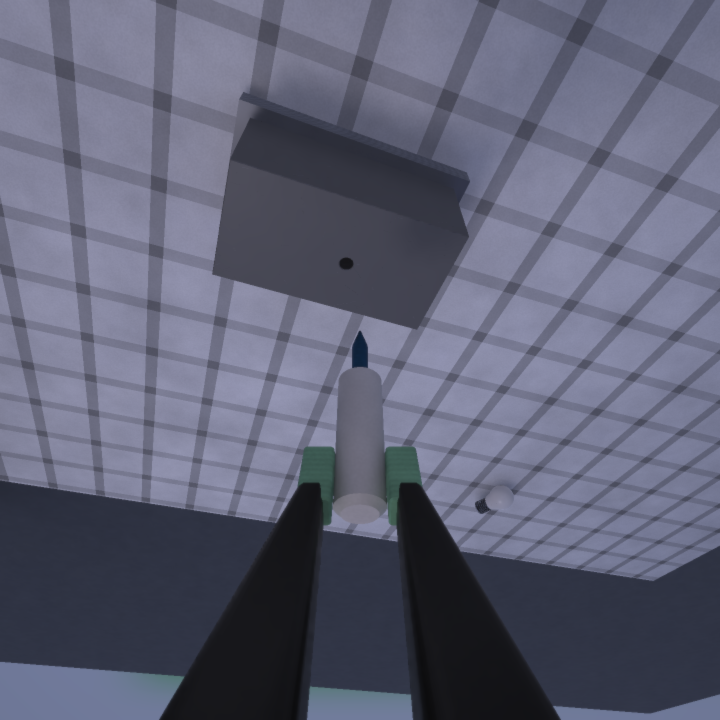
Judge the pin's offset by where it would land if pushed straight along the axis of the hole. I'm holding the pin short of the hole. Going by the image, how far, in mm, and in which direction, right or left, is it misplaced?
5.8 mm, right
